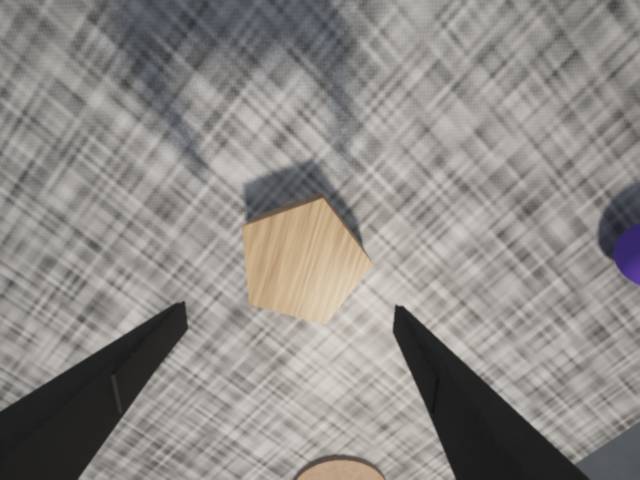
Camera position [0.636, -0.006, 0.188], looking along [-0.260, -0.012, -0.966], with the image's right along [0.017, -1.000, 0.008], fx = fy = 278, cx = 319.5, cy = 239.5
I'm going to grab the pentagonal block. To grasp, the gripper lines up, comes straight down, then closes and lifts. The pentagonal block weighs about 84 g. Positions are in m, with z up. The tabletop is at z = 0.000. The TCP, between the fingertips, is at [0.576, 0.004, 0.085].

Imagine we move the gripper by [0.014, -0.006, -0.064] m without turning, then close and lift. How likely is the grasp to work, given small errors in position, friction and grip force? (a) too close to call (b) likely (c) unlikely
b

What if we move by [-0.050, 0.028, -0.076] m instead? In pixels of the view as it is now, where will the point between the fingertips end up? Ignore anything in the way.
[263, 323]

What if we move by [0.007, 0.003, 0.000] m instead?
[283, 300]

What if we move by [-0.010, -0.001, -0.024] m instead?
[298, 309]

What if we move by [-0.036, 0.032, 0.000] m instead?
[219, 387]
